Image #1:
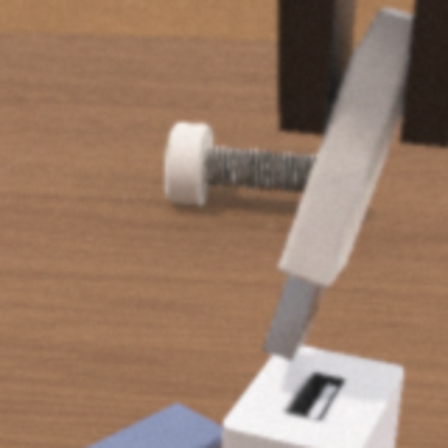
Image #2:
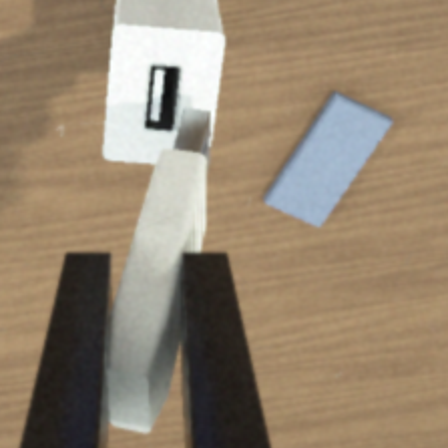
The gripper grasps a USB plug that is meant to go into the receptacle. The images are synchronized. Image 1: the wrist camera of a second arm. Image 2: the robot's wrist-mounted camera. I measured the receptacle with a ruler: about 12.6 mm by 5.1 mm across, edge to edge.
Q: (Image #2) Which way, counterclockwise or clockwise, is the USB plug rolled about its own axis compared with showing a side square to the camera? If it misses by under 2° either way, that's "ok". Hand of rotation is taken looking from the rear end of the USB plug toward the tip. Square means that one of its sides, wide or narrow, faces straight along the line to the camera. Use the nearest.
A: Counterclockwise

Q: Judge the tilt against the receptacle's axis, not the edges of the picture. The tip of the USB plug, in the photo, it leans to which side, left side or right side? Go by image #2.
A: right

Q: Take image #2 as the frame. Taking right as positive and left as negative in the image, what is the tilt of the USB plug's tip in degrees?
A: 13.6°

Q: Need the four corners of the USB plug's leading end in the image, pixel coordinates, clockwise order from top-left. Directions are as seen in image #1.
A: (278, 329), (307, 340), (291, 363), (260, 351)

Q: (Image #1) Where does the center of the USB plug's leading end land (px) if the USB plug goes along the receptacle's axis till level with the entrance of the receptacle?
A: (282, 374)

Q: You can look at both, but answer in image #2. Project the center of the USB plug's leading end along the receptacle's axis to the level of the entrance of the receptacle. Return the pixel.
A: (195, 119)

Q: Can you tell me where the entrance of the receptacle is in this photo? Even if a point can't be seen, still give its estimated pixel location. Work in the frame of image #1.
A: (316, 395)

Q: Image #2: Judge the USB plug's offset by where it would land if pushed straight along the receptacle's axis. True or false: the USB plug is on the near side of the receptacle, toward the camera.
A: False

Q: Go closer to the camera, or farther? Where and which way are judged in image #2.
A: Closer.

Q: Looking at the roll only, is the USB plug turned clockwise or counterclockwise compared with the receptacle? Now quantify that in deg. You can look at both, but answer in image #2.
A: Counterclockwise, 5.1°

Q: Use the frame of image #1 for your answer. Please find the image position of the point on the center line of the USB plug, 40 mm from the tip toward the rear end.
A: (384, 68)

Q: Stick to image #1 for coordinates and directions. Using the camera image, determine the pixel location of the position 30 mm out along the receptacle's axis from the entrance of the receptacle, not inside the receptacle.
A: (333, 192)

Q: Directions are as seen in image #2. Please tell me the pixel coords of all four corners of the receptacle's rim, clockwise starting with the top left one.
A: (150, 64), (180, 66), (173, 131), (144, 129)

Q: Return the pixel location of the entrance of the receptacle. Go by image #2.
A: (162, 98)

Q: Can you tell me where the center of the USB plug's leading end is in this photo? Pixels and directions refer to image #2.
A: (197, 134)

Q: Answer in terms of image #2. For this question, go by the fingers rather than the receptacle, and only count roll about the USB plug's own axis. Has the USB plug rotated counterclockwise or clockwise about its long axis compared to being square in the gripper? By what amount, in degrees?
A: Counterclockwise, 1.4°

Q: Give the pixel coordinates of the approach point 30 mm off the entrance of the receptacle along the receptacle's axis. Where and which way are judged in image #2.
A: (164, 207)

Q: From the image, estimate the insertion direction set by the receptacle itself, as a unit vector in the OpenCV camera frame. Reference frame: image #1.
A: [0.01, 0.87, 0.49]

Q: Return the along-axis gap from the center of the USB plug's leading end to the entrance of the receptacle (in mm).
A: 5 mm

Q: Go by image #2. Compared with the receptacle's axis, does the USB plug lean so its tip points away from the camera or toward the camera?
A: Toward

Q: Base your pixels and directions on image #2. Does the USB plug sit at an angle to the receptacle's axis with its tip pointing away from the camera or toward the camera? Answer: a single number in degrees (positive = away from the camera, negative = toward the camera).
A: -11.0

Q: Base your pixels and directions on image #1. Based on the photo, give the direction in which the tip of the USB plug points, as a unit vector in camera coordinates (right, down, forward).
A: [-0.27, 0.89, 0.38]

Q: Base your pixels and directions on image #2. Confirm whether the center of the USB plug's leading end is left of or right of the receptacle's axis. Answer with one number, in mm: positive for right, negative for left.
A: +6

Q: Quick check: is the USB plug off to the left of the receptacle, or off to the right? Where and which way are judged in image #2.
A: It's off to the right.

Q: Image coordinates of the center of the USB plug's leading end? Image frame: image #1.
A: (284, 345)

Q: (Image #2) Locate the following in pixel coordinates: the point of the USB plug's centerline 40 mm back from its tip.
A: (141, 350)
